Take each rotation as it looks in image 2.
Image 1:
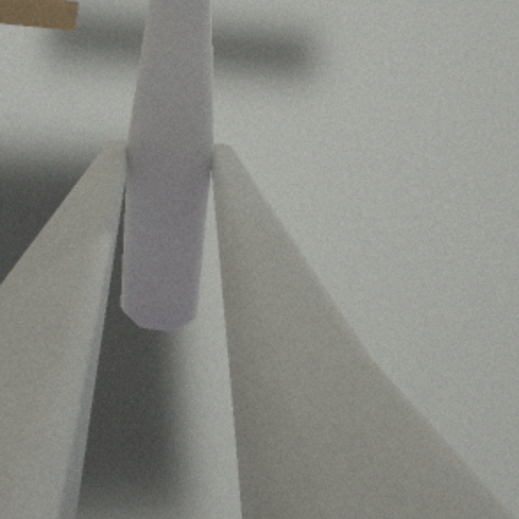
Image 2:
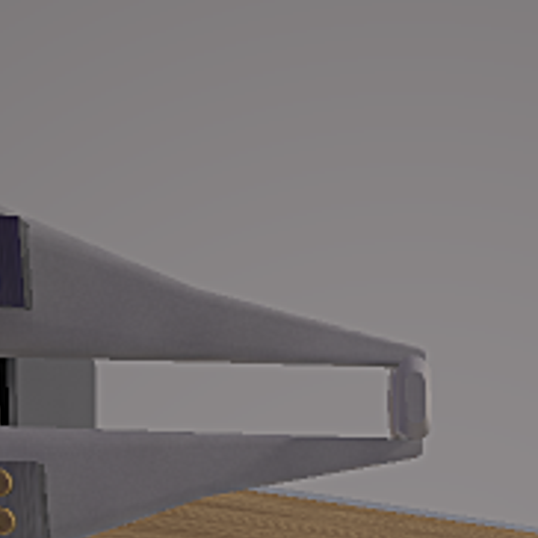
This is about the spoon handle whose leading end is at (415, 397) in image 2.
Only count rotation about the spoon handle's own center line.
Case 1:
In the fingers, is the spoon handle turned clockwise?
No

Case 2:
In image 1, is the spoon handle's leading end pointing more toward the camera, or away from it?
Away
